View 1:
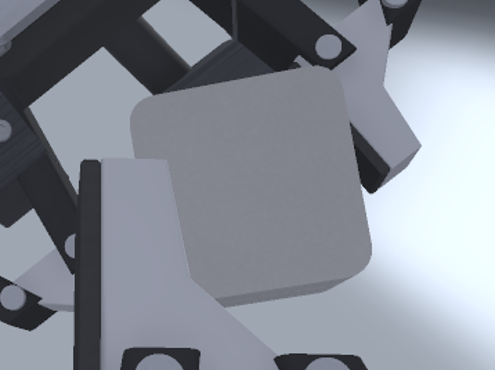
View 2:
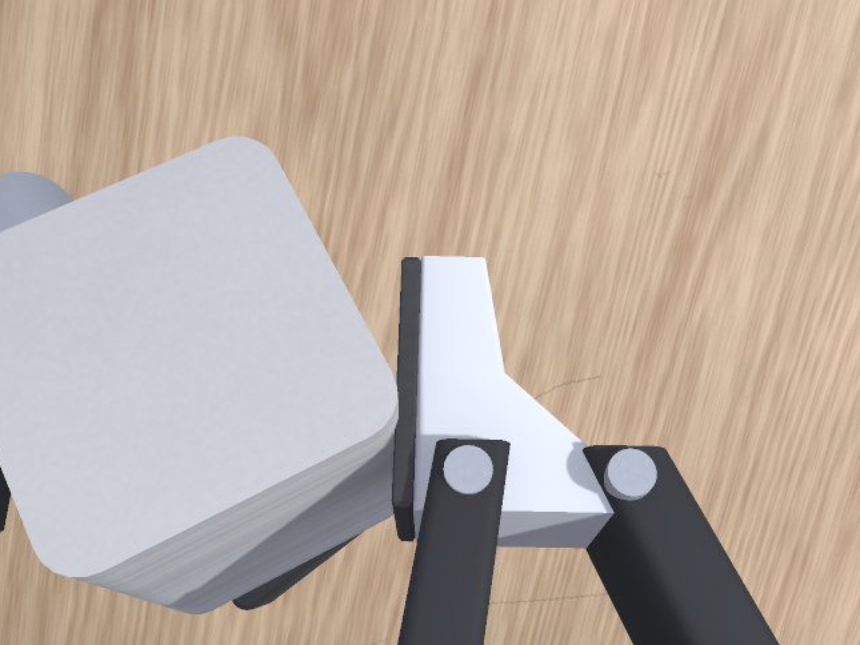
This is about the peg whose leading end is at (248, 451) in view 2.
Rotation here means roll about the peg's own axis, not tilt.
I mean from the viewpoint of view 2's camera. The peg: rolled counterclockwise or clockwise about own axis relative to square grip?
counterclockwise
